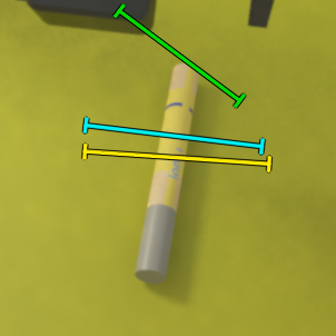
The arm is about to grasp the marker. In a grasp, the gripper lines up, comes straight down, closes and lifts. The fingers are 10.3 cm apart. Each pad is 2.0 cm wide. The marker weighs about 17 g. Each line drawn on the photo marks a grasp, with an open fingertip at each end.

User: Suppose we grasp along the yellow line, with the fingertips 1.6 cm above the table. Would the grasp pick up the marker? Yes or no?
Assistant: No
